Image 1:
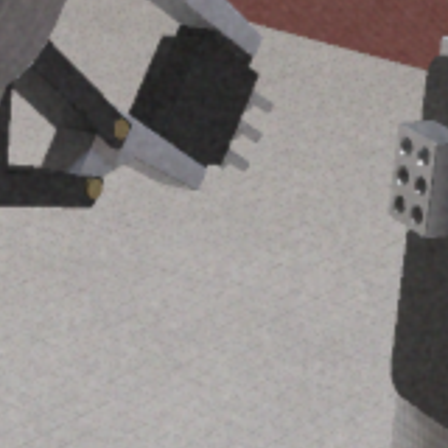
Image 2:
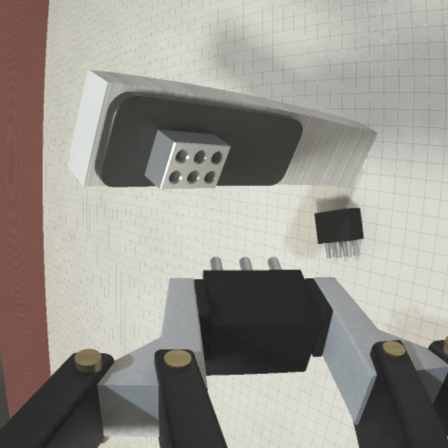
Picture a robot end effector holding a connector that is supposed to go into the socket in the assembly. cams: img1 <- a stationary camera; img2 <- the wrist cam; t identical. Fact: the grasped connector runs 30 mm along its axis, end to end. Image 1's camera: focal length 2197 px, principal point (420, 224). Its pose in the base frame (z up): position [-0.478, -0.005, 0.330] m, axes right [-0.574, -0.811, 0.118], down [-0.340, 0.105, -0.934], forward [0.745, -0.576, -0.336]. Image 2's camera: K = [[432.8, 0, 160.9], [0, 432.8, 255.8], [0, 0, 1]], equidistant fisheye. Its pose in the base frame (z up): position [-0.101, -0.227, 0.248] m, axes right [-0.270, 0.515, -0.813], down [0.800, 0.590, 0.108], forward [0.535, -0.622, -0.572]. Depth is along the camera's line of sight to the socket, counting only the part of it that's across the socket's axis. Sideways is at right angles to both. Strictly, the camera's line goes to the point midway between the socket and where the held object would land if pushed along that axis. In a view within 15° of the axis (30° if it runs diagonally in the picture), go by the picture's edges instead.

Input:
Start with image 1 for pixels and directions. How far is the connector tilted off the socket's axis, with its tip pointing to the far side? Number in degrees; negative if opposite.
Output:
13.3

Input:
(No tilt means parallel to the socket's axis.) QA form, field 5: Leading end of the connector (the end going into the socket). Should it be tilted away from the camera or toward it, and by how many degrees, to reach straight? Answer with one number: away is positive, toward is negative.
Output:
-13.3°

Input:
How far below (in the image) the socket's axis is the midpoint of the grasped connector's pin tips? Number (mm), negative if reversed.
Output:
-16

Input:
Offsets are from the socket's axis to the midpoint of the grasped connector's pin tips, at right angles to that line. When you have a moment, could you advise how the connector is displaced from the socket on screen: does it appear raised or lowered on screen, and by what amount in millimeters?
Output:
Raised, 16 mm

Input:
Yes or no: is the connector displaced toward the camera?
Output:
No

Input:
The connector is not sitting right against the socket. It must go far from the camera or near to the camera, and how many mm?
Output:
Near to the camera, by 4 mm.

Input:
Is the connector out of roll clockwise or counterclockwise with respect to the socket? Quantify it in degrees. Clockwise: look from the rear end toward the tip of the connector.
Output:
15.7° counterclockwise

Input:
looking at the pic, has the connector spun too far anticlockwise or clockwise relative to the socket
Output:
anticlockwise

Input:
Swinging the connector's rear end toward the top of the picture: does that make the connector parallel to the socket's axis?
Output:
No

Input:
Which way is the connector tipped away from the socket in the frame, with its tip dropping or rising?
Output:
dropping
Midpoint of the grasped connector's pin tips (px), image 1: (246, 135)
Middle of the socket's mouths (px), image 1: (411, 180)
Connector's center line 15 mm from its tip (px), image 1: (205, 108)
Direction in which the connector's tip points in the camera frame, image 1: [0.62, 0.41, 0.67]
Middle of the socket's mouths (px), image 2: (196, 167)
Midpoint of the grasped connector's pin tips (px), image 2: (243, 273)
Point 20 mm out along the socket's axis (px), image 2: (232, 195)
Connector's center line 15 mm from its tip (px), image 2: (252, 308)
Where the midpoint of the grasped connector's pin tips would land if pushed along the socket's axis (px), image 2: (159, 191)
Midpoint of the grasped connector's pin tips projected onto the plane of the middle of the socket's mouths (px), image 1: (396, 121)

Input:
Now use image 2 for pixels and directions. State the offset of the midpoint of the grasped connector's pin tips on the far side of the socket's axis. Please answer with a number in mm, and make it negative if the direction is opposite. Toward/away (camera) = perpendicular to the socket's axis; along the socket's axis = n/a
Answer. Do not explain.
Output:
-6

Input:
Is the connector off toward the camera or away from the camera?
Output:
toward the camera
